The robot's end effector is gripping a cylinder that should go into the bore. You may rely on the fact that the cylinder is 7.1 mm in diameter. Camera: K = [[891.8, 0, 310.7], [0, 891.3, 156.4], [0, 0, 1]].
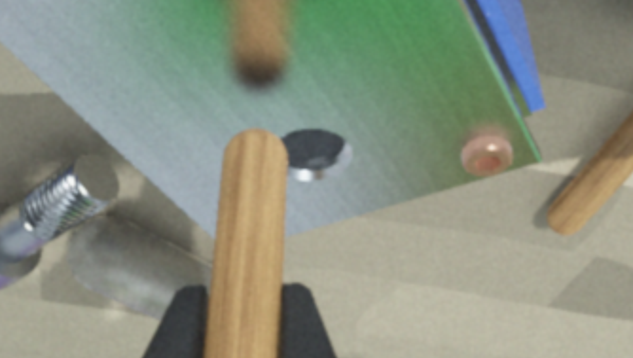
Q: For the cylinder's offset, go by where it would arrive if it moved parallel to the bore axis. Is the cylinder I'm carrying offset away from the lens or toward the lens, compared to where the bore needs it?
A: It's offset toward the lens.
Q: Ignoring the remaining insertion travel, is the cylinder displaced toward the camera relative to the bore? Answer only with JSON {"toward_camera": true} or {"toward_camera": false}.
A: {"toward_camera": true}
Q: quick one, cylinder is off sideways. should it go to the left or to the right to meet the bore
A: to the right
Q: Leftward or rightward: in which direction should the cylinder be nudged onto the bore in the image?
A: Rightward
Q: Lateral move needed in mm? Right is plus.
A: 6 mm
